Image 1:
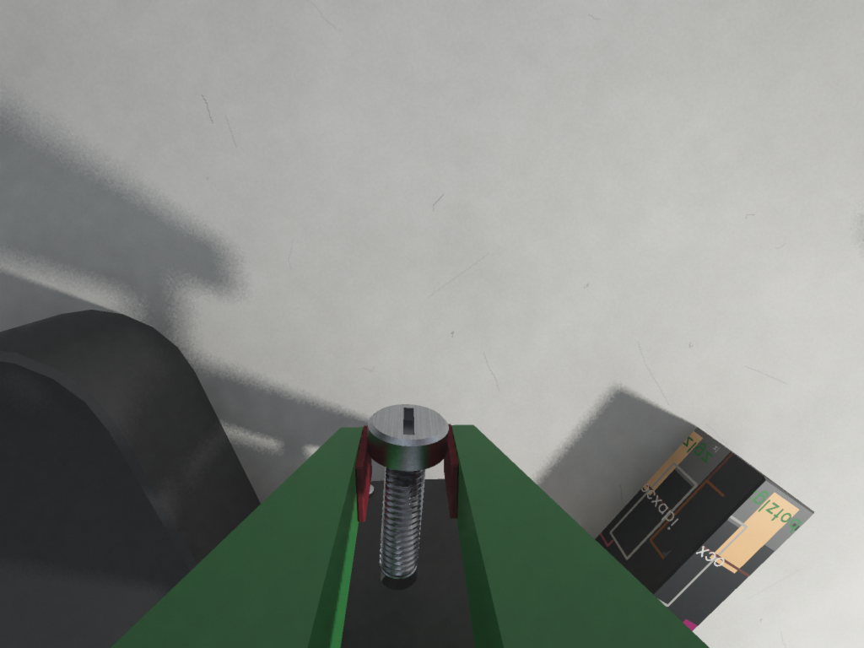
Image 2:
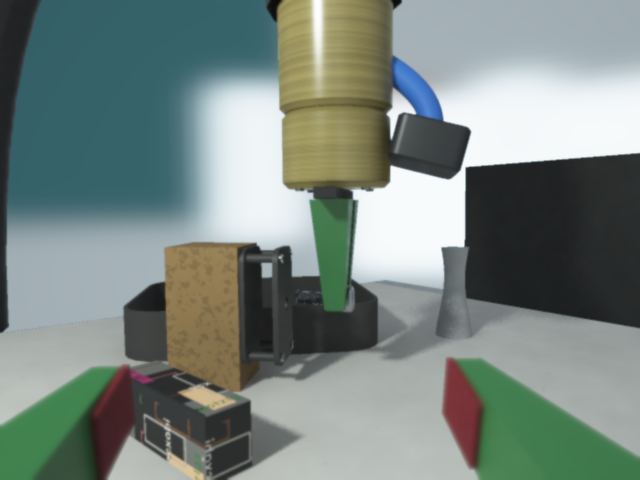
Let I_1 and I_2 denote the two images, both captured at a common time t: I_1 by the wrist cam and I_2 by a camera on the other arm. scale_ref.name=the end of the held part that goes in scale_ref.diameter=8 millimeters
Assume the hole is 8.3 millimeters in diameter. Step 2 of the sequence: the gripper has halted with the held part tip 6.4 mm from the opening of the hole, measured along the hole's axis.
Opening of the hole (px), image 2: (286, 303)
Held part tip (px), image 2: (297, 297)
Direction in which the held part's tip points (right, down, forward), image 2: [-0.97, -0.01, 0.23]

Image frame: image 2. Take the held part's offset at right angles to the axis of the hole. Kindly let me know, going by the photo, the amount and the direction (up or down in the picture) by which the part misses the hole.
Up, 3.9 mm

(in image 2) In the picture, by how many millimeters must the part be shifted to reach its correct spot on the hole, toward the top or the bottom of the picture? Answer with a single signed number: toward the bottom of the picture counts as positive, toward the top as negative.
+3.9 mm
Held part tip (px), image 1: (398, 564)
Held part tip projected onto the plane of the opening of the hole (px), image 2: (286, 296)
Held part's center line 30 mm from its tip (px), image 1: (407, 435)
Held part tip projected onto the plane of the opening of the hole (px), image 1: (398, 589)
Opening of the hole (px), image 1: (399, 573)
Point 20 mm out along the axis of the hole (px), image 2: (319, 304)

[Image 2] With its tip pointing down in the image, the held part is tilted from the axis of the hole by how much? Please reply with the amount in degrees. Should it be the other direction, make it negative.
-1

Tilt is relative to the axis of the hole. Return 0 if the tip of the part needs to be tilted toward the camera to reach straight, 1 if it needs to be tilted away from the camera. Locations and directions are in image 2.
0

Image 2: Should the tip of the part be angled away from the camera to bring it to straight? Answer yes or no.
no
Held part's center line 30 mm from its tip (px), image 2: (347, 298)
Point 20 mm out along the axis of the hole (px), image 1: (397, 496)
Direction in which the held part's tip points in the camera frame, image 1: [-0.08, 0.96, 0.25]

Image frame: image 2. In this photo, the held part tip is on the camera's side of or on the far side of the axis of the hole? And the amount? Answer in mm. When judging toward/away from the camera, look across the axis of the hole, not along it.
Camera's side, 0.8 mm
